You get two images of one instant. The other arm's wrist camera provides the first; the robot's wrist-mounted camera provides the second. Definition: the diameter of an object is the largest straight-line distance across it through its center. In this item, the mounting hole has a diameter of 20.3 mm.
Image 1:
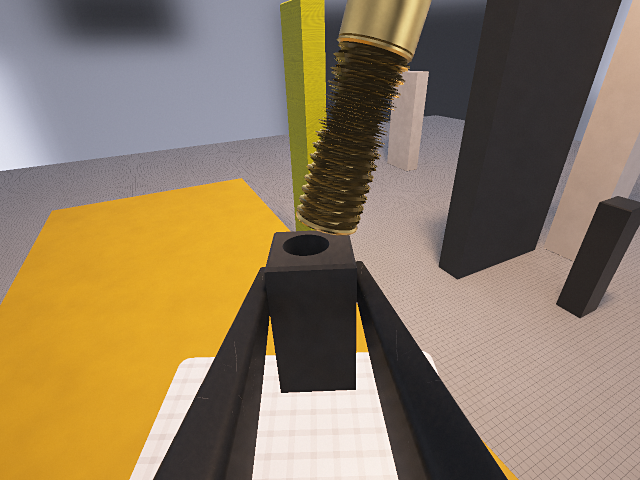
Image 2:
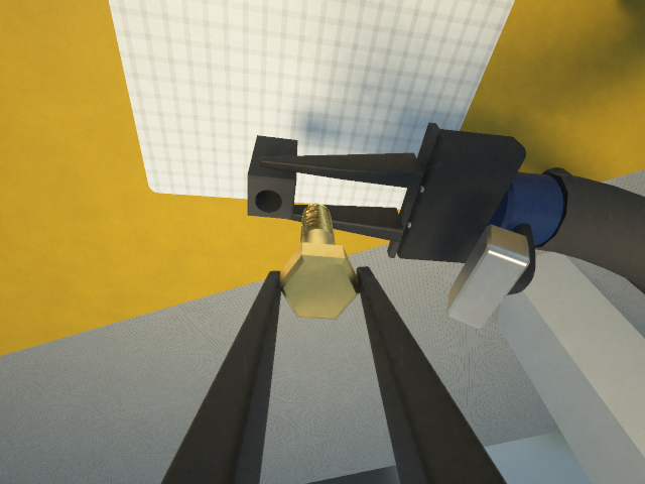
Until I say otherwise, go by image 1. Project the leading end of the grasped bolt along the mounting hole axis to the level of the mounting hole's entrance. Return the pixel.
[328, 289]

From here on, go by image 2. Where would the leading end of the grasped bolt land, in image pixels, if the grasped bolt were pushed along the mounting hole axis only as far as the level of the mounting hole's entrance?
[315, 196]

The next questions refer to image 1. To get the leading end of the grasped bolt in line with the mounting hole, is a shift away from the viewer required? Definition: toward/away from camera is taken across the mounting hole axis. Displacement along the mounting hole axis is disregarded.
yes

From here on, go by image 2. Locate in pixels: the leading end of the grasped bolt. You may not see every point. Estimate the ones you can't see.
[316, 216]

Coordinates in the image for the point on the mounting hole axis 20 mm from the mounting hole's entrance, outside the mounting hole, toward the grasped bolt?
[266, 217]

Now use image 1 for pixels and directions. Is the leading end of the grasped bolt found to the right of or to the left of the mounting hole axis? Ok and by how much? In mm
8 mm right

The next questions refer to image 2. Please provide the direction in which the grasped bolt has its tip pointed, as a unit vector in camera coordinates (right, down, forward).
[-0.03, -0.41, 0.91]

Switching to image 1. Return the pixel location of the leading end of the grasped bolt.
[326, 222]

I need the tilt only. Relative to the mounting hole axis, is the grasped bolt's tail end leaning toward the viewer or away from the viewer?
away

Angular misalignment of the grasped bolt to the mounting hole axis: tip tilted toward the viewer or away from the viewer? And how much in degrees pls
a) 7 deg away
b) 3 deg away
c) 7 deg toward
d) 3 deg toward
d

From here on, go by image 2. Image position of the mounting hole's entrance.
[268, 201]

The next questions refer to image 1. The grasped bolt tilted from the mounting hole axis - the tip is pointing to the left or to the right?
left

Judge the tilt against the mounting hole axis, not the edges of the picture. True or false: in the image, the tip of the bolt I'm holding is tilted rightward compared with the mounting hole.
False

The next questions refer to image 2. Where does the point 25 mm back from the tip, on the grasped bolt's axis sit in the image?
[317, 230]

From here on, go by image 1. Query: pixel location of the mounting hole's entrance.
[306, 244]

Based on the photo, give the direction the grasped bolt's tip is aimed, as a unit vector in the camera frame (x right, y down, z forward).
[-0.25, 0.89, 0.38]

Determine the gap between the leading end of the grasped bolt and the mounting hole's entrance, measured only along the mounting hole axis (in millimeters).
25

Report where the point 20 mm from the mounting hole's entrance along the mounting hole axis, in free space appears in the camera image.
[303, 200]
